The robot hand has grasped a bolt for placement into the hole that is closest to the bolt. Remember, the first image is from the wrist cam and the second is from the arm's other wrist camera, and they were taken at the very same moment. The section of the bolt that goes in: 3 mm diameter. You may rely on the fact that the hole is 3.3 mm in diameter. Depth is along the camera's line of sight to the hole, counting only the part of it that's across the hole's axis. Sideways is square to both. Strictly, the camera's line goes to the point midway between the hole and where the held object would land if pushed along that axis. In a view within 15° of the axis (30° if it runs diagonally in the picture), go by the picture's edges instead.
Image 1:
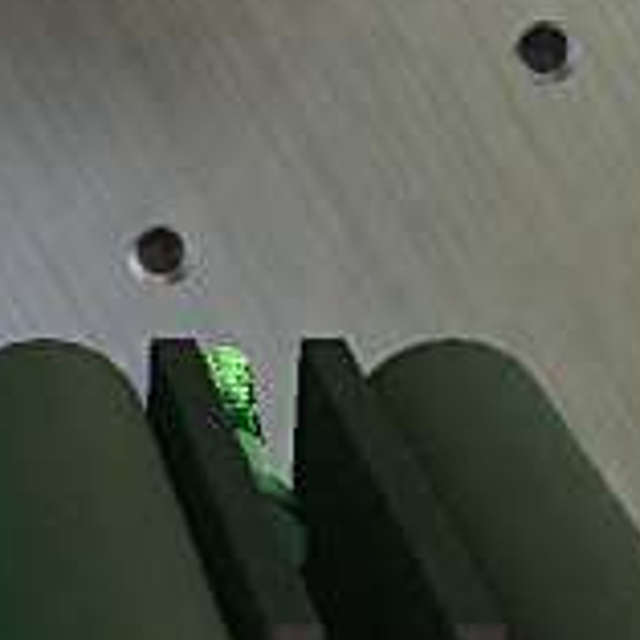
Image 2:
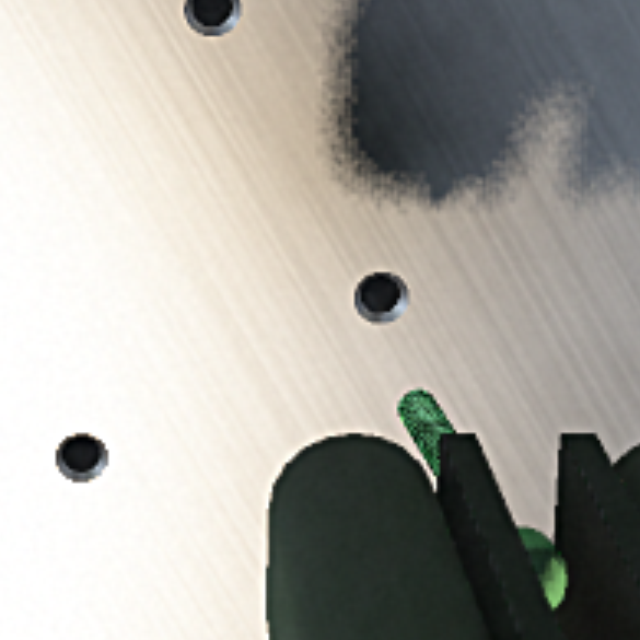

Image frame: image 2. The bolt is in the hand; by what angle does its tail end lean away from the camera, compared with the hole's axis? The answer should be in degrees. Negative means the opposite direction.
7
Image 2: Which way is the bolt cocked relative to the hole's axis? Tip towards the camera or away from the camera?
Towards
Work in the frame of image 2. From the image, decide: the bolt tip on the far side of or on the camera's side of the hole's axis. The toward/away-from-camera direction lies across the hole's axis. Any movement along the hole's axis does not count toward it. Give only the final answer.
Far side
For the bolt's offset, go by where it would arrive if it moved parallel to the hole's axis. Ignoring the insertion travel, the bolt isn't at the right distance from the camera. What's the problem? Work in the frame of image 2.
It's too far from the camera.
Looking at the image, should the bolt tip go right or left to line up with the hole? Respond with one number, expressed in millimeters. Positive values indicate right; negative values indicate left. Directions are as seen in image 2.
0.6
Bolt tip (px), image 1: (223,369)
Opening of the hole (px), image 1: (162,255)
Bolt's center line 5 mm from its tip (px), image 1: (229,403)
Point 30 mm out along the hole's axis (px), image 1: (265,489)
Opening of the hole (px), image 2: (381,297)
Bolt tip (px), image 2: (415,406)
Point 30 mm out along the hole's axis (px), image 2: (451,474)
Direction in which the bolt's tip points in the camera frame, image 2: [-0.15, -0.29, 0.95]
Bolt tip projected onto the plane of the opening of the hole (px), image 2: (378,308)
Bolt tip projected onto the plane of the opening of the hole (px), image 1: (166,242)
